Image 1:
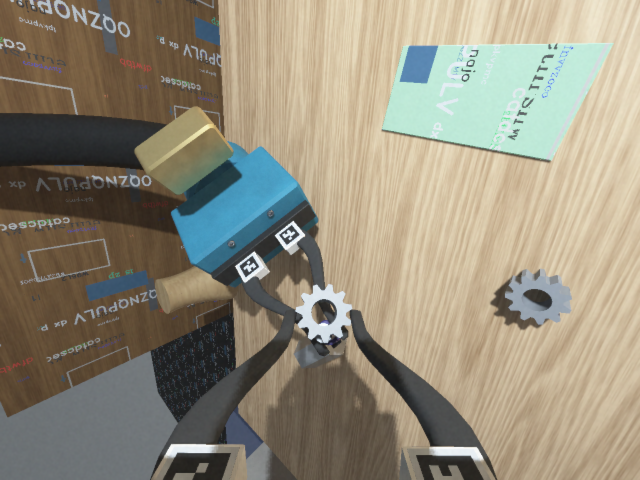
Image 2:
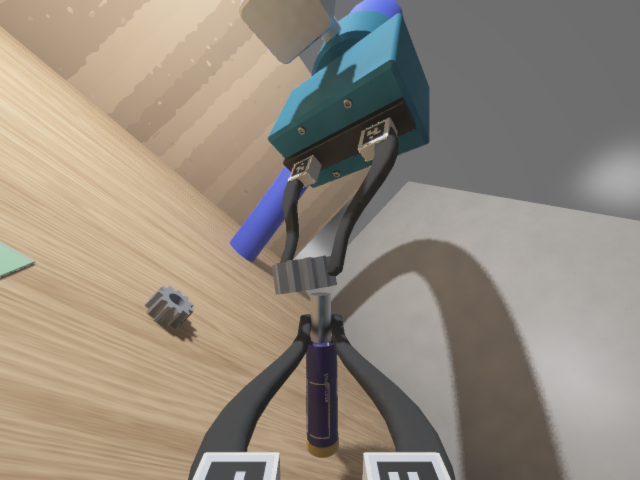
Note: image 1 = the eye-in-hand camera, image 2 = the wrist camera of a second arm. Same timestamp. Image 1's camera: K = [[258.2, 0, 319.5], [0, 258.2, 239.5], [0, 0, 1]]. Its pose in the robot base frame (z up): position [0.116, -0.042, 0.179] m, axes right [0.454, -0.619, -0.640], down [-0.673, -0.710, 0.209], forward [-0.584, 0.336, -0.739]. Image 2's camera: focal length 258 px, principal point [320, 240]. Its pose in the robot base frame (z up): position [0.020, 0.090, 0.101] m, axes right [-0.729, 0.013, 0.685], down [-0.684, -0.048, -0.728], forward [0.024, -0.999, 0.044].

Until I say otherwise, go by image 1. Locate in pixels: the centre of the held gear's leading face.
[323, 313]
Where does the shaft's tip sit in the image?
[323, 333]
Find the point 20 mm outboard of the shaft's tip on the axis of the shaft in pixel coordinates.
[317, 334]
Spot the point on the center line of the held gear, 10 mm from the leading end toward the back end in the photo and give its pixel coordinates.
[323, 312]
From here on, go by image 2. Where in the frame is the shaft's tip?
[320, 294]
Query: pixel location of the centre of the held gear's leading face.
[306, 289]
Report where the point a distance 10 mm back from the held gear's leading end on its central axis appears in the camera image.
[303, 267]
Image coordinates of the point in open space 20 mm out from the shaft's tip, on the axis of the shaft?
[320, 251]
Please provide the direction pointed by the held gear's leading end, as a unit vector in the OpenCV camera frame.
[0.15, 0.98, -0.16]
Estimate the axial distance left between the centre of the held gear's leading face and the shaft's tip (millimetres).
3 mm
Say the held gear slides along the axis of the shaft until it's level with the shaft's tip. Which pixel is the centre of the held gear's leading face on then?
[306, 296]
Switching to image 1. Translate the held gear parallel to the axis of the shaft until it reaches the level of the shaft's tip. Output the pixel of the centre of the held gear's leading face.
[323, 313]
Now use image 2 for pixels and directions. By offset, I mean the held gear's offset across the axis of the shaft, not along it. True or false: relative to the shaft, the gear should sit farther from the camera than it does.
True
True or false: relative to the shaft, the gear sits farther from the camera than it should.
False
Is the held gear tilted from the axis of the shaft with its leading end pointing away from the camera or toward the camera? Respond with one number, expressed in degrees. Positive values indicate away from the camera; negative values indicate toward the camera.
-7
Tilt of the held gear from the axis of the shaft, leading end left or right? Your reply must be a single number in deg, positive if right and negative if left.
8
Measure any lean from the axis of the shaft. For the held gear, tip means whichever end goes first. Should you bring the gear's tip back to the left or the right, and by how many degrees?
The left, 8°
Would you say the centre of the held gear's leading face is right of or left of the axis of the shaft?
Left
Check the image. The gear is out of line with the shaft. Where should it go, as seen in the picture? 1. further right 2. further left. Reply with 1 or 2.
1
